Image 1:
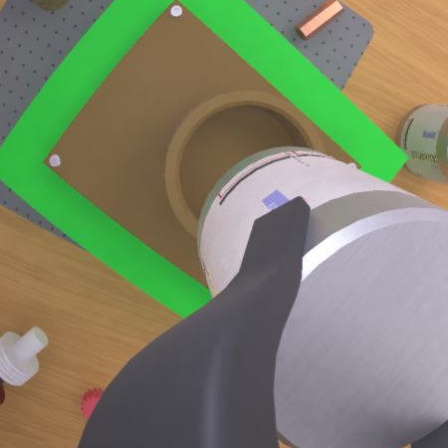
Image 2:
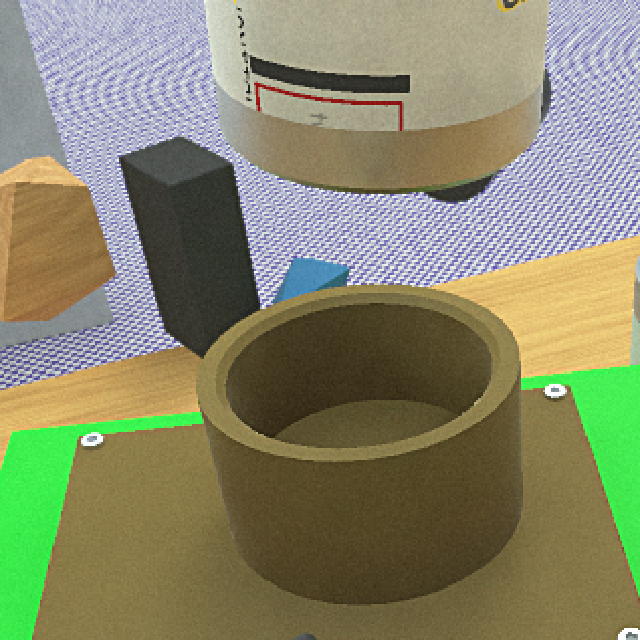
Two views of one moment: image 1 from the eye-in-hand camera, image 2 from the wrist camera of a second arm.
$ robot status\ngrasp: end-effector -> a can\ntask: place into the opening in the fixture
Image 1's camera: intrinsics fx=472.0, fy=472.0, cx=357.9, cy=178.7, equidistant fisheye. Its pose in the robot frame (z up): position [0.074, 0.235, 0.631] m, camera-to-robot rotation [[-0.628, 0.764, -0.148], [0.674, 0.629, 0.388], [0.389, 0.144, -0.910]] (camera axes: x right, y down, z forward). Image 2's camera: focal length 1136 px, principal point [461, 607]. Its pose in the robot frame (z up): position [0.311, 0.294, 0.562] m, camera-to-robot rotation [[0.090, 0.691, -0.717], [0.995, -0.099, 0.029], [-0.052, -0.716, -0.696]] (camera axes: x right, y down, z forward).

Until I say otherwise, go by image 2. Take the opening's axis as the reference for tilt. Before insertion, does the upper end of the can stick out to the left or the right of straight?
right

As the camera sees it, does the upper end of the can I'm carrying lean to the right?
Yes

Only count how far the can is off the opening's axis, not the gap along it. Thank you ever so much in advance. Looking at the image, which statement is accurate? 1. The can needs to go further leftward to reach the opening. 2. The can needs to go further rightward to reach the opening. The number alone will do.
1

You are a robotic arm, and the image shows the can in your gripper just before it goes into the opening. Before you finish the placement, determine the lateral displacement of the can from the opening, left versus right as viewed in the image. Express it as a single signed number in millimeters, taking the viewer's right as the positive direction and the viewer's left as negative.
+11.0 mm

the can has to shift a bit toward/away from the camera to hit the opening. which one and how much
away, 8.4 mm

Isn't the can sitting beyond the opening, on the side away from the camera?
No

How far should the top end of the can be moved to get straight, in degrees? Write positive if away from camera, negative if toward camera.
+2°
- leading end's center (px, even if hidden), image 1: [284, 233]
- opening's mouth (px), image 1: [248, 174]
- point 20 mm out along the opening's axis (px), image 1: [256, 180]
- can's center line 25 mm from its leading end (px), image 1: [307, 259]
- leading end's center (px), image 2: [381, 127]
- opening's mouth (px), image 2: [358, 363]
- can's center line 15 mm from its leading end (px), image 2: [379, 47]
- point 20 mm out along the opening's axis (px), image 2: [348, 287]
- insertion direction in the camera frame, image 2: [0.05, 0.72, 0.70]
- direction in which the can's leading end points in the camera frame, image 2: [-0.03, 0.70, 0.71]
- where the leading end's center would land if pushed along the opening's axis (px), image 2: [406, 377]
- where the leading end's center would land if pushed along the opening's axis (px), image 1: [254, 202]

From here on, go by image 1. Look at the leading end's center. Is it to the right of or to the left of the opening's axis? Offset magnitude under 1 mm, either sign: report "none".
right

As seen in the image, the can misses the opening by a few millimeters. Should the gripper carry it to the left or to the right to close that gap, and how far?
To the left, 2.6 mm
